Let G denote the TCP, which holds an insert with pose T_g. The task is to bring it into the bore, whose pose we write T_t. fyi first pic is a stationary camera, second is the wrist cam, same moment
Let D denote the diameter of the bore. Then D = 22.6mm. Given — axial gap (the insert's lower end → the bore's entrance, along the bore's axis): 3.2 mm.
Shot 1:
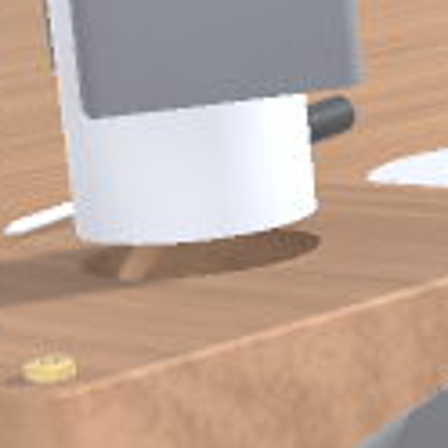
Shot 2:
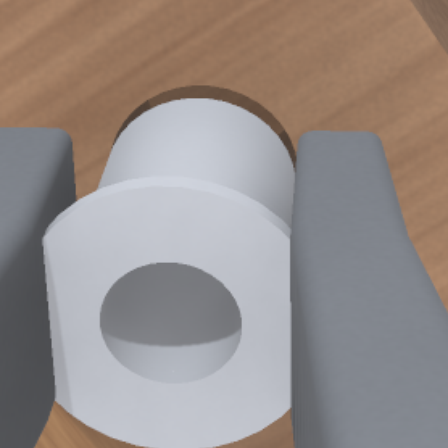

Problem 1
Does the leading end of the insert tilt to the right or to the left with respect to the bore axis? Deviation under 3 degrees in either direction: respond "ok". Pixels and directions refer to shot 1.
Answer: ok
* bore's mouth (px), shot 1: [200, 252]
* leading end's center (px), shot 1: [195, 219]
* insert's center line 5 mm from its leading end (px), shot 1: [190, 165]
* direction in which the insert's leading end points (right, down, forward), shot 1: [0.11, 0.94, 0.31]
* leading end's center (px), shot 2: [200, 185]
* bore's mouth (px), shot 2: [203, 172]
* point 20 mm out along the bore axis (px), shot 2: [184, 260]
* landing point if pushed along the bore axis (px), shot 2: [203, 172]
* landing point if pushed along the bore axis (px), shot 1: [199, 252]

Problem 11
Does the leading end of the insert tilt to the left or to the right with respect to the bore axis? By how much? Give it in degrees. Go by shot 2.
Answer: 0 degrees
